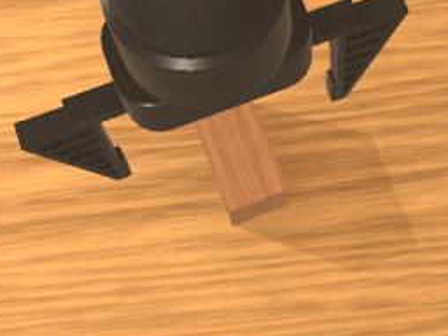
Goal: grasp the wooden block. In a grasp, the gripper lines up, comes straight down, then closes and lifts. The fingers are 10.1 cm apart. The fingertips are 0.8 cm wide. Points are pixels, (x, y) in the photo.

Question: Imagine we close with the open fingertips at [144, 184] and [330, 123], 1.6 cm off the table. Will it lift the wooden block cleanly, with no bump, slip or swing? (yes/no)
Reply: yes
